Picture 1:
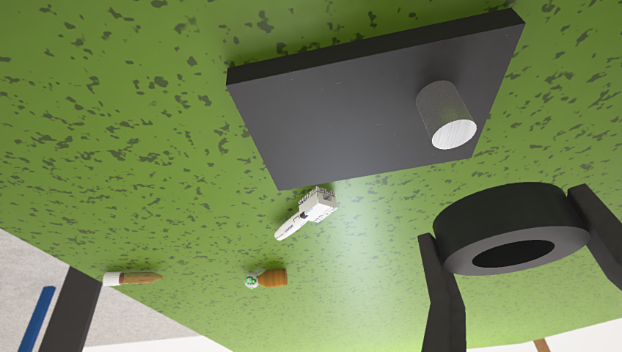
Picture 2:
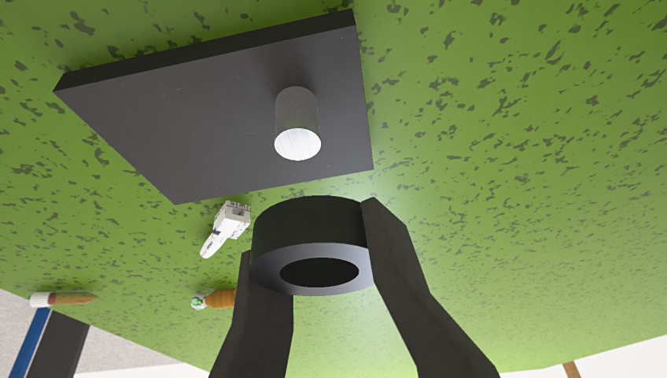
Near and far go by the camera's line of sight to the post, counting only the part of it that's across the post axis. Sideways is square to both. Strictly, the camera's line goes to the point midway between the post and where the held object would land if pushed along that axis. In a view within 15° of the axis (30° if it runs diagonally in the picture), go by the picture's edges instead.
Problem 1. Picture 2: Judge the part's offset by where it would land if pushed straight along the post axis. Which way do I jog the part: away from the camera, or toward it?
toward
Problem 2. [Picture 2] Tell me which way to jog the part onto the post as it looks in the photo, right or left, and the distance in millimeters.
Left, 4.9 millimeters
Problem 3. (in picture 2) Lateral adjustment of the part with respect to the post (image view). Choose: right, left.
Left
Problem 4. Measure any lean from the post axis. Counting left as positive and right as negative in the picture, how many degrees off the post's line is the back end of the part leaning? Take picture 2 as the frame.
3°
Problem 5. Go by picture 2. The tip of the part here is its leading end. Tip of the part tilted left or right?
Right
